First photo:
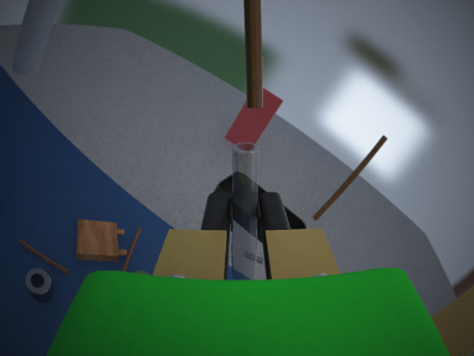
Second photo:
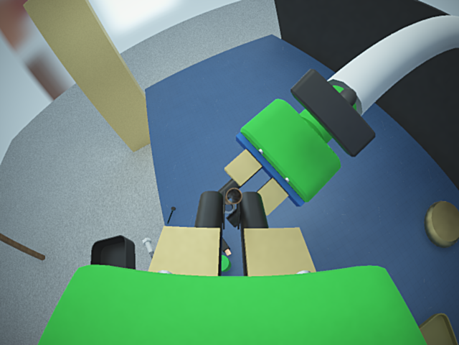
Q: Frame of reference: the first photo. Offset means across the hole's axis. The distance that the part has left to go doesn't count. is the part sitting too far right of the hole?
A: yes
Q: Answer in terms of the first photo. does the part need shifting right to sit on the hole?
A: no
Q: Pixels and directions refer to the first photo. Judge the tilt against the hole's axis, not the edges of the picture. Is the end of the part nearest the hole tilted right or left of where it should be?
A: right
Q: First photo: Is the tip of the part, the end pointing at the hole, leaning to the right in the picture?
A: Yes
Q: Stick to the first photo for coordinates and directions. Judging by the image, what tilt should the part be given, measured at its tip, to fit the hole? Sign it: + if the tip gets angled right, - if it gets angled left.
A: -2°
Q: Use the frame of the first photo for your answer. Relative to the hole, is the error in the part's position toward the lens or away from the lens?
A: Toward the lens
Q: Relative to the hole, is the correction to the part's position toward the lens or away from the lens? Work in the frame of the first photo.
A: Away from the lens
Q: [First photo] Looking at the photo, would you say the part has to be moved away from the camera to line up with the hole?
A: Yes
